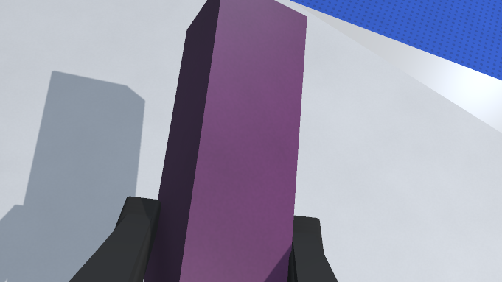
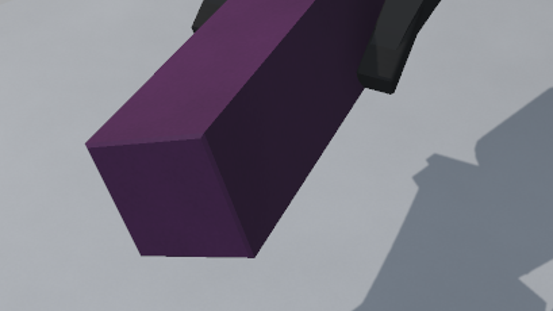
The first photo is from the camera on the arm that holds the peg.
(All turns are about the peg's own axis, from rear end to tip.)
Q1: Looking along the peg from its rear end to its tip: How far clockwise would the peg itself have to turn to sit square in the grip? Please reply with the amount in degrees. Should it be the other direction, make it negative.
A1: -23.6
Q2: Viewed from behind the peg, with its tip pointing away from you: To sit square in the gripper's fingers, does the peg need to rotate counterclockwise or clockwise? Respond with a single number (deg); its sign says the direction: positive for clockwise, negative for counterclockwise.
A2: -23.6
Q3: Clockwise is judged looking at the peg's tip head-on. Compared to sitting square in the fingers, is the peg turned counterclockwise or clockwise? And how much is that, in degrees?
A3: counterclockwise, 23.6 degrees
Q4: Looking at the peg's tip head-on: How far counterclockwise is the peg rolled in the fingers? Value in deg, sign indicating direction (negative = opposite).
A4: 23.6
